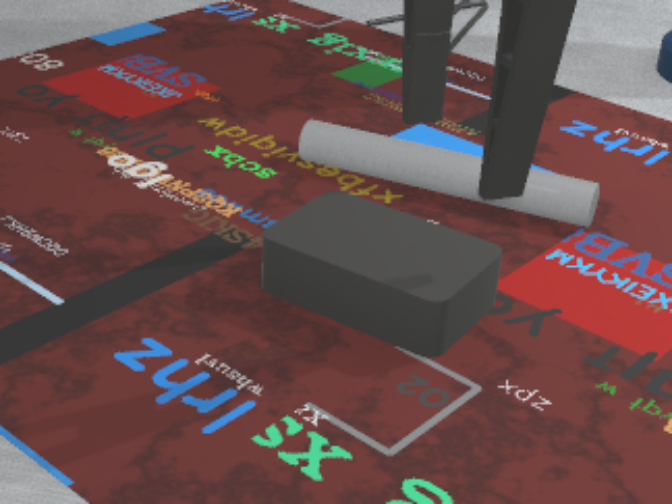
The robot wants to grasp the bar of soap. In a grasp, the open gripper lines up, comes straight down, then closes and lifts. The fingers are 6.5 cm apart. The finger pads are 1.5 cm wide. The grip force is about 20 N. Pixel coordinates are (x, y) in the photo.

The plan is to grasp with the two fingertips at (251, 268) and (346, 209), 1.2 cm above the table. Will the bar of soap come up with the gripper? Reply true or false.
true
